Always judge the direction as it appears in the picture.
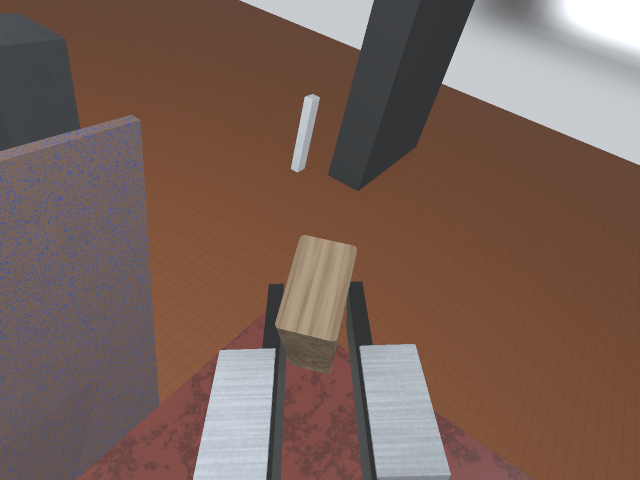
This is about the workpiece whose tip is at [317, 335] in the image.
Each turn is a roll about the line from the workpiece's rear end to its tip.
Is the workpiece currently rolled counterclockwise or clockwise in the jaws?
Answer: Clockwise
